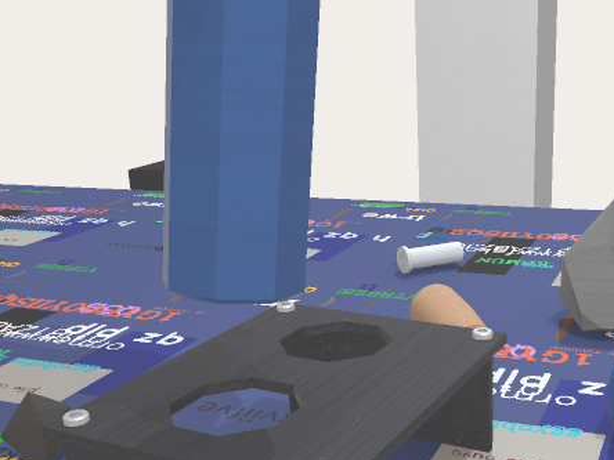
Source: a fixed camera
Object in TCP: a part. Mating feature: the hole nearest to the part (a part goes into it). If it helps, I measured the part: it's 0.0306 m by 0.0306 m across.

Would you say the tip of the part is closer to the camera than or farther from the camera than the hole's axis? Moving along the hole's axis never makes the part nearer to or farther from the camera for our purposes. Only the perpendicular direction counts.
closer
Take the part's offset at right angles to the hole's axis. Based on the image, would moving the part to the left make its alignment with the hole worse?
No
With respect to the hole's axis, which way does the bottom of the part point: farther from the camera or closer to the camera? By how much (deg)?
closer, 5.6°
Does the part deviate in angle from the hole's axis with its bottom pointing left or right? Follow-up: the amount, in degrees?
left, 7.6°
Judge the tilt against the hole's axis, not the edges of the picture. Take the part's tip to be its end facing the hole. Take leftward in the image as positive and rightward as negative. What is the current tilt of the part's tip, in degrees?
7.6°
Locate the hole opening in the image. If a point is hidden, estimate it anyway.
(236, 404)
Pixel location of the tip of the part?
(233, 291)
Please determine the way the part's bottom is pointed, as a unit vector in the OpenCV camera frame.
[-0.08, 0.97, 0.23]
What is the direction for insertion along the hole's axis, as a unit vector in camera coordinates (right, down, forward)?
[0.03, 0.94, 0.34]
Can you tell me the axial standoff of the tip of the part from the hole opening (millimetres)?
29.2 mm
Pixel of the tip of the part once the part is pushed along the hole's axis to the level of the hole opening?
(245, 405)
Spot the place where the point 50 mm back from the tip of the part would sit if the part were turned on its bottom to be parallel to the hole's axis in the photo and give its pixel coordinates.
(209, 65)
